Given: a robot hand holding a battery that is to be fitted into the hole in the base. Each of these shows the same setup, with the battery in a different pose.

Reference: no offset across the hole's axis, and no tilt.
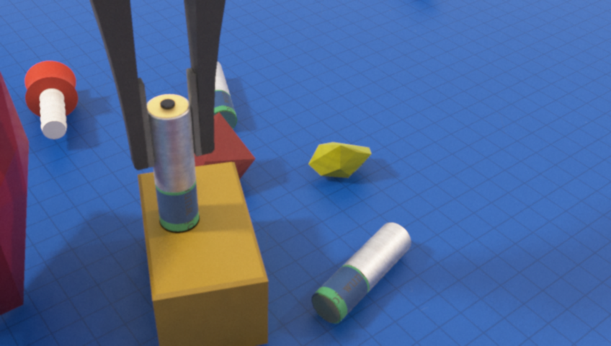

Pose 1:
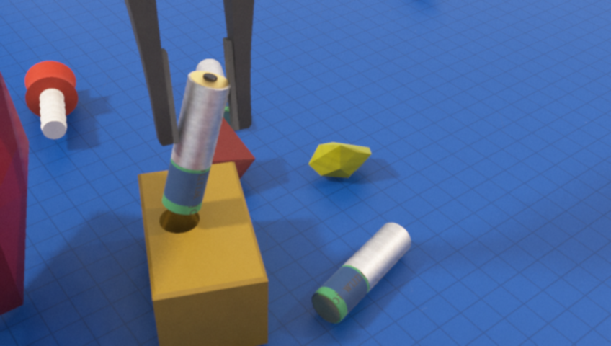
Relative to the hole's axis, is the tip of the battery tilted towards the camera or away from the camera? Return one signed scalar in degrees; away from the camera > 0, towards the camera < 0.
-8.8
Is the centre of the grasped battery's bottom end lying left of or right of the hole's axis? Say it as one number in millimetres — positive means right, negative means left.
1.2
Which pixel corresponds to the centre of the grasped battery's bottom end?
[181, 204]

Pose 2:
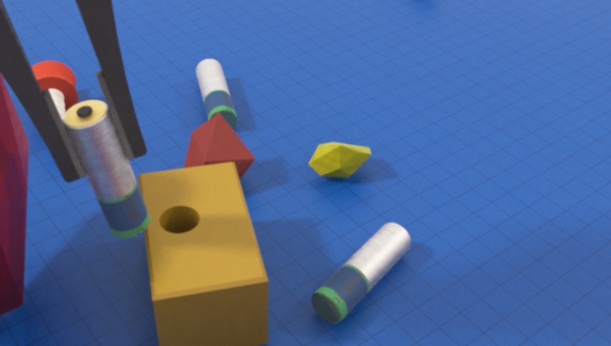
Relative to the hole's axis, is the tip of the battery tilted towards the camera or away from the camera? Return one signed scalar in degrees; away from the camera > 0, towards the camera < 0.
0.2
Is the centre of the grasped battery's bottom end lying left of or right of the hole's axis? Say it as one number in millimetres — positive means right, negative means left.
-17.4
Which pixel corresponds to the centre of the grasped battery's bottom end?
[130, 223]
